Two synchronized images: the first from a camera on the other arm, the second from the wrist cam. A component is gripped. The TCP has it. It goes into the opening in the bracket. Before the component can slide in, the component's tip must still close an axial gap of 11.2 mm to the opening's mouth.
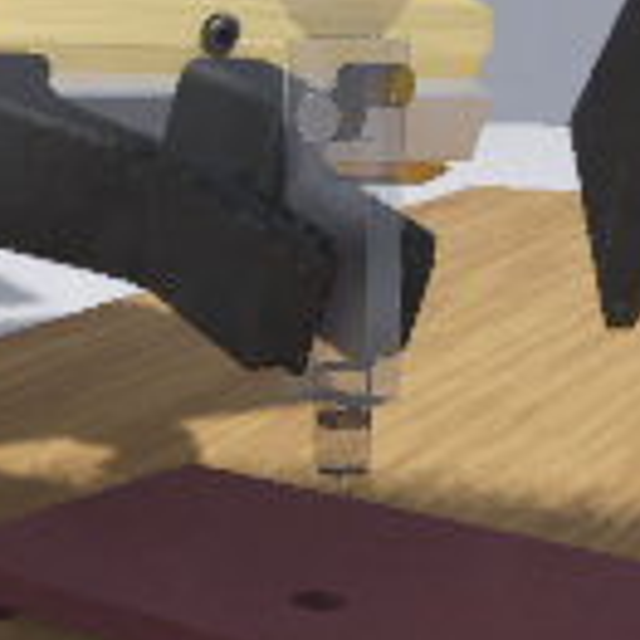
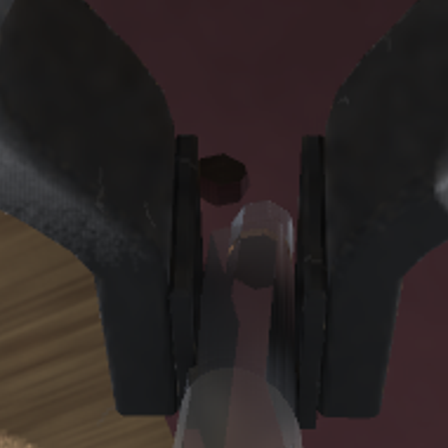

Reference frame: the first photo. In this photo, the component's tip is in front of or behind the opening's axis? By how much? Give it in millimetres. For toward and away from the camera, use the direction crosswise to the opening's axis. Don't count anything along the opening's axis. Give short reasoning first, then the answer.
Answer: The first photo: tip at [341, 471], opening at [319, 601]
The second photo: tip at [263, 226], opening at [220, 180]
Let g be the gap along the axis, d the offset away from the first photo's camera, and s the offset to the right in the first photo
s ≈ 1.5 mm
In the first photo it looks 12.2 mm out along the axis: 0.95 g + 0.32 d = 12.2
In the second photo it looks 3.2 mm out along the axis: 0.52 g - 0.7 d + 0.5 s = 3.2
Solving: g = 11.2 mm, d = 4.8 mm
Final answer: Behind, 4.8 mm
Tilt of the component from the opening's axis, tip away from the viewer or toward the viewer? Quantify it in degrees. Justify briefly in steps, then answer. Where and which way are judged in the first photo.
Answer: If it were straight, the component would be seen about 75° from end-on
It's seen about 76° from end-on
Its rear end leans 76 - 75 = 1° away from the viewer, so its tip points toward the viewer
Final answer: Toward, 1°
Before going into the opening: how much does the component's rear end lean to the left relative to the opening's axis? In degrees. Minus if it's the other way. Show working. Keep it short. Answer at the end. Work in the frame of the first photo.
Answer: Tip at [341, 471]
30 mm back along its center line: [344, 149]
If it were straight, that would be at [356, 150]
The difference has a component of 12.2 px to the left
At about 11.32 px/mm, that's 12.2 / 11.32 = 1.1 mm
Its rear end leans asin(1.1 / 30) = 2° that way, so its tip points to the right
Final answer: 2
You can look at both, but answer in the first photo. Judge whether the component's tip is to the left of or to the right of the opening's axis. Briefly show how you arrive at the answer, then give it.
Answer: Tip at [341, 471], opening at [319, 601]
Gap along the axis ≈ 11.2 mm
Pushed straight in, it lands at [336, 585]
Its miss has a component of 16.1 px to the right
Scale that way ≈ 10.89 px/mm
Offset = 16.1 / 10.89 = 1.5 mm
Final answer: Right
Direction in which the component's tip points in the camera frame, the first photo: [0.03, 0.98, 0.19]
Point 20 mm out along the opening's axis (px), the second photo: [203, 313]
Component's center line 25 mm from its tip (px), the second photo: [243, 414]
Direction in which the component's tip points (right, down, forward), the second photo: [0.07, -0.66, 0.75]
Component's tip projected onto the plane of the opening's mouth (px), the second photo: [268, 156]
